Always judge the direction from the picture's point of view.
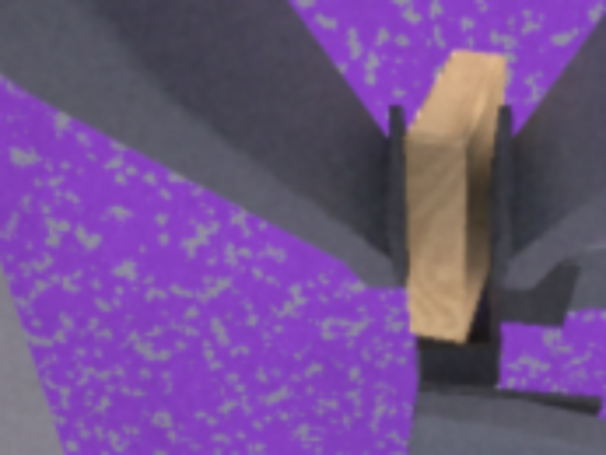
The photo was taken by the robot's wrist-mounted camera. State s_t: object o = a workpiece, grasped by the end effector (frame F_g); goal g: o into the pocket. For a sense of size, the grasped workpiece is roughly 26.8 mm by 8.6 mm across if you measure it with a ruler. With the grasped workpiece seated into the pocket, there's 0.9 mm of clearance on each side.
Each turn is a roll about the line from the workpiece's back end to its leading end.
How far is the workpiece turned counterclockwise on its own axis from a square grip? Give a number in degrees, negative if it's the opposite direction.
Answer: -14
